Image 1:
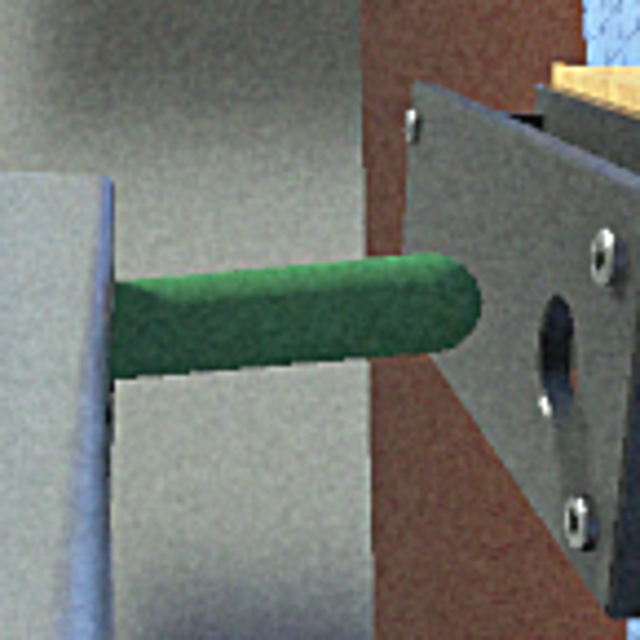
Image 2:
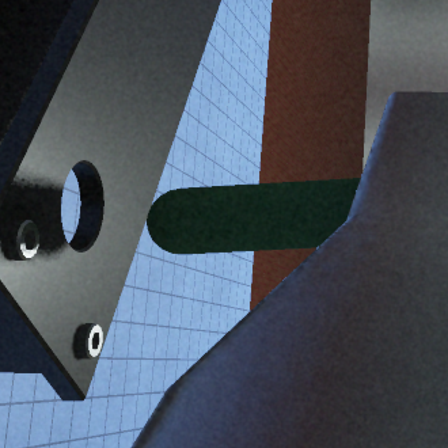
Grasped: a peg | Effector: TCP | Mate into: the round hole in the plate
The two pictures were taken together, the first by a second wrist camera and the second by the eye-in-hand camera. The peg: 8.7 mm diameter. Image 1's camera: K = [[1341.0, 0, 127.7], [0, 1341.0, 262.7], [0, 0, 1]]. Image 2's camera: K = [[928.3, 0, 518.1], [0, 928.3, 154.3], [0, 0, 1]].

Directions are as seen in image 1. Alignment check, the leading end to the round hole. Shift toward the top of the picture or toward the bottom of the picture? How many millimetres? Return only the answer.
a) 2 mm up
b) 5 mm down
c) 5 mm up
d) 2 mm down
b
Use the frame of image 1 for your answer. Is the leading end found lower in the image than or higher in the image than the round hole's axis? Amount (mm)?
5 mm higher
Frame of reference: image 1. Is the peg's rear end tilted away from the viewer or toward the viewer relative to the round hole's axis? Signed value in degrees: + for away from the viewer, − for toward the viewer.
1
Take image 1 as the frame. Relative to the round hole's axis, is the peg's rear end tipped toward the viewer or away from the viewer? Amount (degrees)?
1 degree away
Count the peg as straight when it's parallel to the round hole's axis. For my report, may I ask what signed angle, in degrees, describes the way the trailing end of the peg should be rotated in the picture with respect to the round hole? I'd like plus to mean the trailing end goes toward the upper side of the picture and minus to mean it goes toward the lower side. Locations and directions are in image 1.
+6°
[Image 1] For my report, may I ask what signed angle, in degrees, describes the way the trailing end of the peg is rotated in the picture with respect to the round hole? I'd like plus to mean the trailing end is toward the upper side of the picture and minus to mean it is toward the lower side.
-6°
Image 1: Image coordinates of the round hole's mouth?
(556, 360)
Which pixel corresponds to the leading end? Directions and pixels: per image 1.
(479, 298)
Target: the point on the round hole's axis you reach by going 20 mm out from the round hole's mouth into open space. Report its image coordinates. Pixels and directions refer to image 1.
(324, 354)
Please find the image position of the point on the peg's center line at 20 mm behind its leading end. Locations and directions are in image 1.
(249, 318)
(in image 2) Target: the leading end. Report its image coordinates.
(151, 223)
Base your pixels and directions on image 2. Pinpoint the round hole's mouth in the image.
(83, 206)
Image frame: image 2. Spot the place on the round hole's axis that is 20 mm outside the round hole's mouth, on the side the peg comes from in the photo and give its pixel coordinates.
(243, 207)
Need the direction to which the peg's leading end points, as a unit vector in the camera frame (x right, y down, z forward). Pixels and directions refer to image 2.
[-0.99, 0.06, 0.09]
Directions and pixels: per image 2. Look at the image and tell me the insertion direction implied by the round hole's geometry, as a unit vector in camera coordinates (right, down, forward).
[-1.00, -0.01, 0.00]
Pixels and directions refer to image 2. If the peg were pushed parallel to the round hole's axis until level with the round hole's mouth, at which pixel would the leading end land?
(100, 222)
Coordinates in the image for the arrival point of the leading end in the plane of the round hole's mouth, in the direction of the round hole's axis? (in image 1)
(557, 300)
